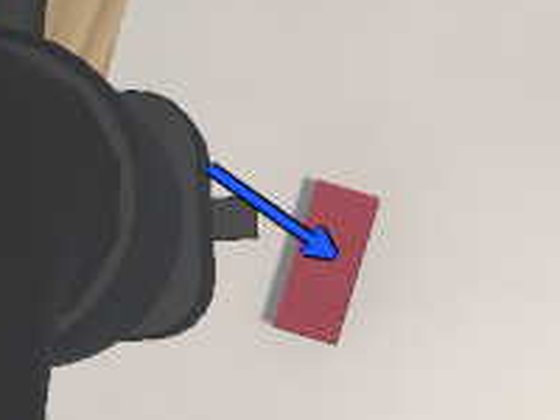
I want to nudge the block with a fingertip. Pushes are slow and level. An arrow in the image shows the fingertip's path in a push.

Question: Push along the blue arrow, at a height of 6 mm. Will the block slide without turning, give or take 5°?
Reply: No
